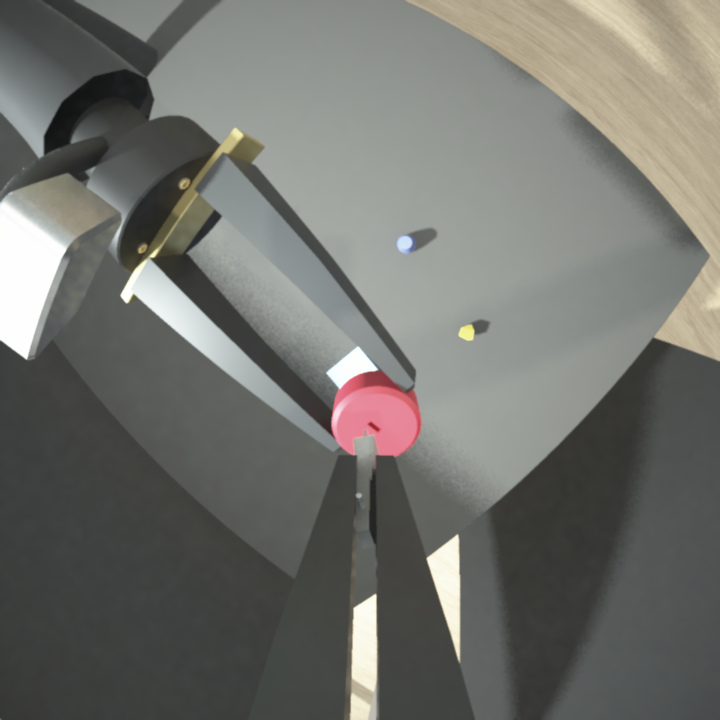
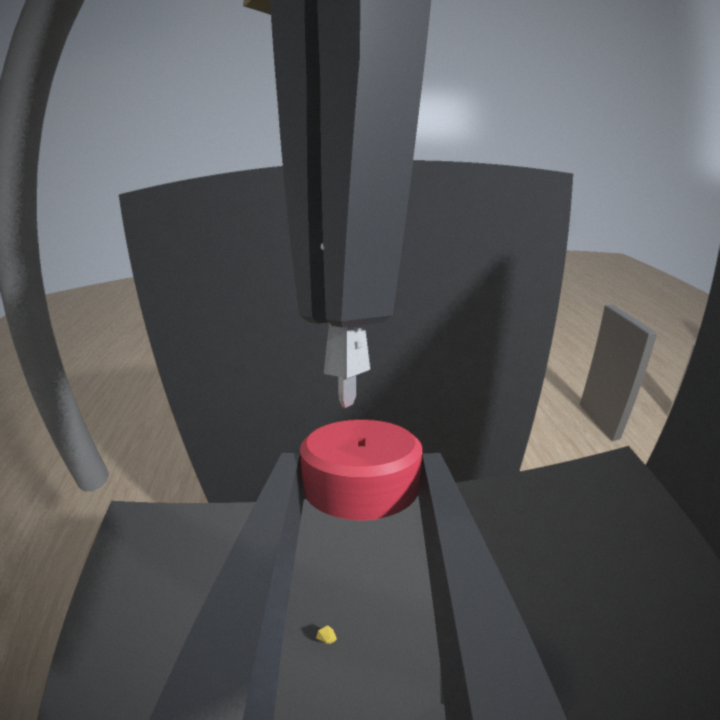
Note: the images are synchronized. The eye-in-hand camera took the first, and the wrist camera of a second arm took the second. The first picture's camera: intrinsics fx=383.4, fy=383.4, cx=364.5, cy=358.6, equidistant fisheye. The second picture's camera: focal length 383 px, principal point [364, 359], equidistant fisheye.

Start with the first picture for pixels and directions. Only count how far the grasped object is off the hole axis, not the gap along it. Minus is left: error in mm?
-2.7 mm

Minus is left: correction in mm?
2.7 mm

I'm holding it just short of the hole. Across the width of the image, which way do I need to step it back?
To the right.

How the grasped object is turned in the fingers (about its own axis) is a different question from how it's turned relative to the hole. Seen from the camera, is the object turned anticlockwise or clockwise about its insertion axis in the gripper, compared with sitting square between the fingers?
Anticlockwise

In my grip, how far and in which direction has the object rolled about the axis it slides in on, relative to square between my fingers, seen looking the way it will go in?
12° counterclockwise

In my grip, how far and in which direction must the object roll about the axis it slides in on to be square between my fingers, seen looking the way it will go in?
12° clockwise

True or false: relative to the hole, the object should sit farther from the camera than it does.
True

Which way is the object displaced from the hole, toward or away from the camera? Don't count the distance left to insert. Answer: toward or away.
toward

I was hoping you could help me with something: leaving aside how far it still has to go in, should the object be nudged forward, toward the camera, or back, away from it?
back

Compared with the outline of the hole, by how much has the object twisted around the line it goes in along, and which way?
Clockwise, 33°.
